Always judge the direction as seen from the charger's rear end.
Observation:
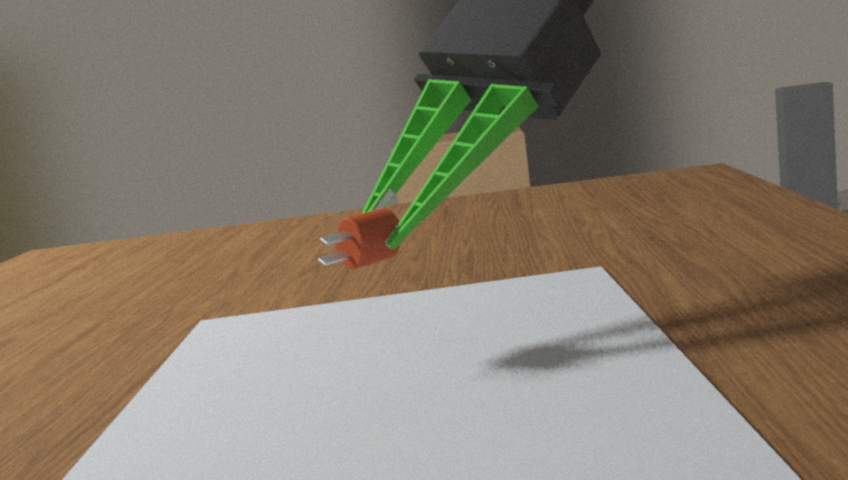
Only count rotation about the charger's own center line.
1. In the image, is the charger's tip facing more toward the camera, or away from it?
toward

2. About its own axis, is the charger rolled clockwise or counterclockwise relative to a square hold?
counterclockwise

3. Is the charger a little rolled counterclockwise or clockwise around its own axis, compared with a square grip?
counterclockwise
